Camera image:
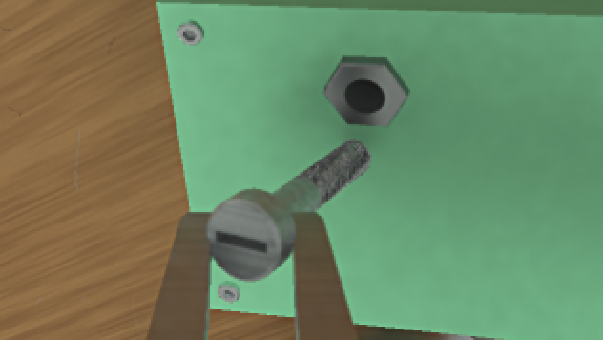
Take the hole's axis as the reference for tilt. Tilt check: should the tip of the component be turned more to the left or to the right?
left
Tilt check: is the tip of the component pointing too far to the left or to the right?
right
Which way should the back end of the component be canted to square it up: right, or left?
It should be canted right.
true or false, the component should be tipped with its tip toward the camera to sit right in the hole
true
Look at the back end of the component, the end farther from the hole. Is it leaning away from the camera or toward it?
Toward it
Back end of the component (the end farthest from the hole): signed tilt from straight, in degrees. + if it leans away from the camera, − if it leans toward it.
-18°
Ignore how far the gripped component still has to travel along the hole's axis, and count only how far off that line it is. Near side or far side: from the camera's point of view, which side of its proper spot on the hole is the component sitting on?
Far side
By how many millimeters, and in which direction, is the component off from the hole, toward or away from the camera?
11.0 mm away from the camera
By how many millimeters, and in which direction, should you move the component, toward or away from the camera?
11.0 mm toward the camera
